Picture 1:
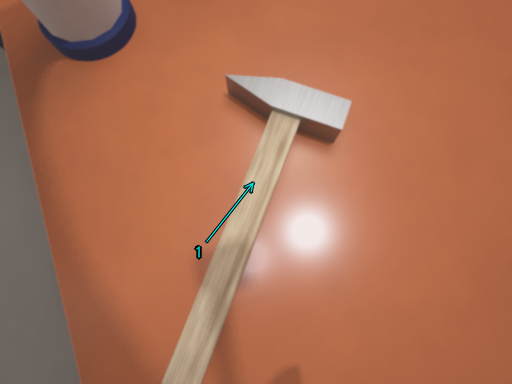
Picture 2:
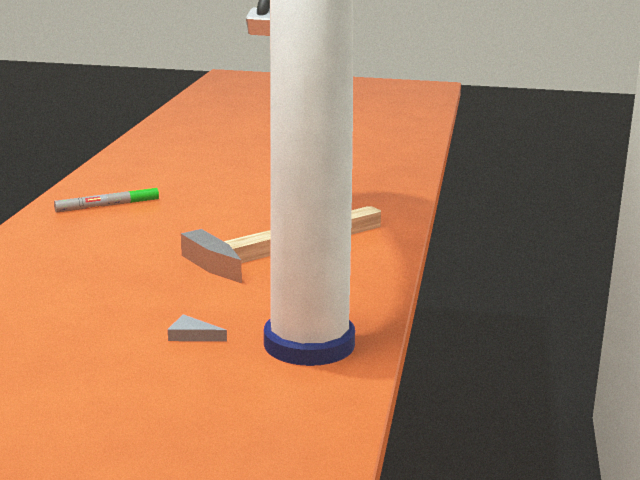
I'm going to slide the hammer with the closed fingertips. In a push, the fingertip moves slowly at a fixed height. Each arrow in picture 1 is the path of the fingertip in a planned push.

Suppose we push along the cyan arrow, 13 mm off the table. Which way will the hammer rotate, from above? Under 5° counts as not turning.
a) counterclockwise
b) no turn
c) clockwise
a
